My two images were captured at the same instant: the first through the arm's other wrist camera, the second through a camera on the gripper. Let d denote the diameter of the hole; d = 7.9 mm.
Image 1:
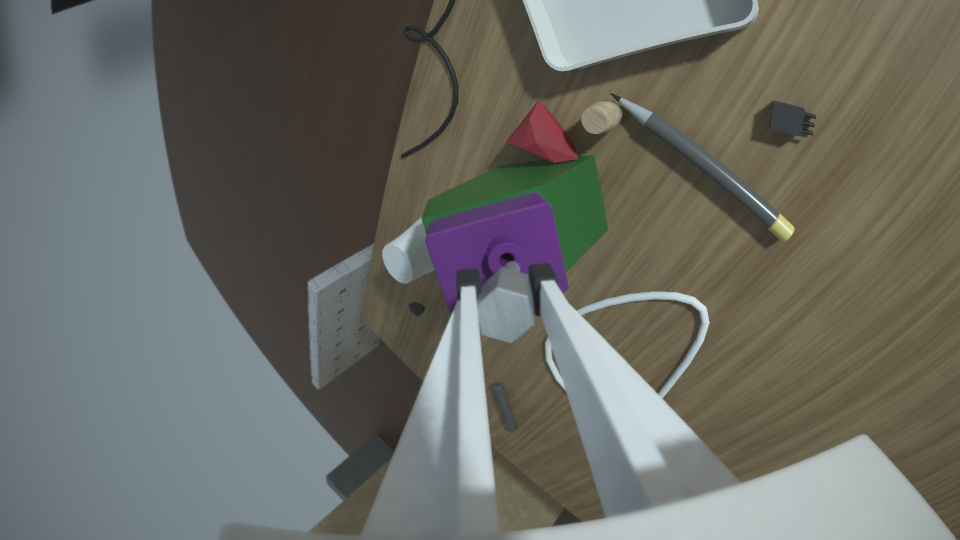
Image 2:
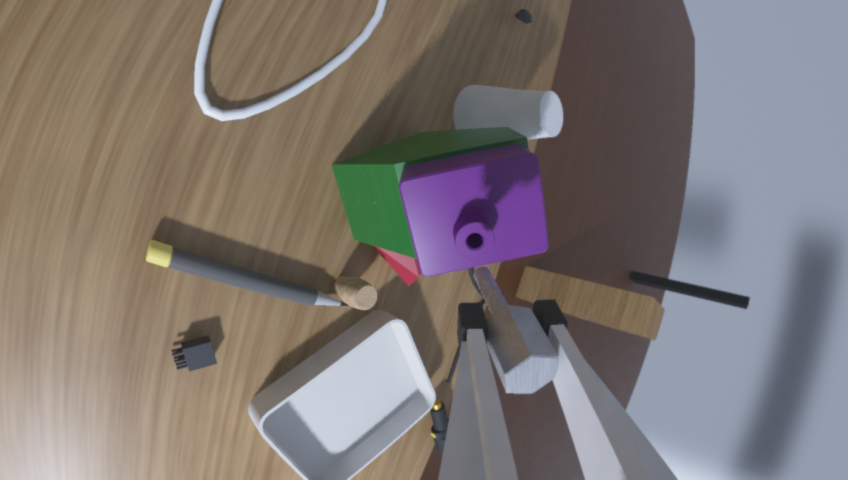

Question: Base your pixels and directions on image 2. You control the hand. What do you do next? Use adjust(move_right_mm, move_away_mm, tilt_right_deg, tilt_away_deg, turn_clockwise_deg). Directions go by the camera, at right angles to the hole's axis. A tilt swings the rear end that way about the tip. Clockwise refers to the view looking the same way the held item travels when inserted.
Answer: adjust(1.6, -4.4, -7, -9, 0)
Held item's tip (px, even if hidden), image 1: [512, 268]
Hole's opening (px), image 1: [507, 261]
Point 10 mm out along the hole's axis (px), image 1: [509, 268]
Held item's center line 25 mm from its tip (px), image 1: [509, 285]
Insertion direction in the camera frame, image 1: [-0.05, -0.37, 0.93]
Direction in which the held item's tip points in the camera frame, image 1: [0.11, -0.27, 0.96]
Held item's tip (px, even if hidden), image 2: [480, 272]
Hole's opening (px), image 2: [475, 241]
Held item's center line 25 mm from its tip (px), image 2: [499, 309]
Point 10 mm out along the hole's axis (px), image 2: [478, 250]
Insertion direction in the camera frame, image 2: [-0.01, -0.40, 0.92]
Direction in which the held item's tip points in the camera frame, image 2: [-0.16, -0.49, 0.86]
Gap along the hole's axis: 22 mm
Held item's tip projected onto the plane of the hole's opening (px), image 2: [474, 250]
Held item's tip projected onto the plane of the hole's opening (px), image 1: [507, 252]
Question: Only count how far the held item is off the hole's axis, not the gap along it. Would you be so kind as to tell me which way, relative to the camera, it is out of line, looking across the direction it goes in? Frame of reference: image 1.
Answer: Toward the camera
